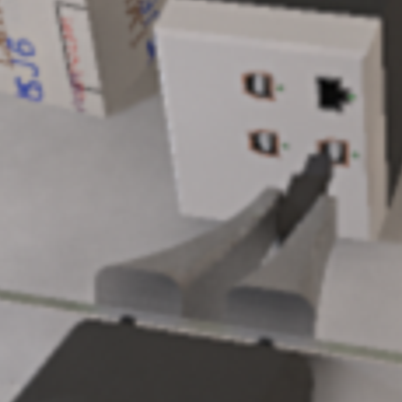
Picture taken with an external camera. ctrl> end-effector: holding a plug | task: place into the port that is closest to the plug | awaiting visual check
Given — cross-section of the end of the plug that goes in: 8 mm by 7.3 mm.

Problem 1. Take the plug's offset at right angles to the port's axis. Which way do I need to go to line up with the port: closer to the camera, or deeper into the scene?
Deeper into the scene.

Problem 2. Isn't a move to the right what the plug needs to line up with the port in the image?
Yes
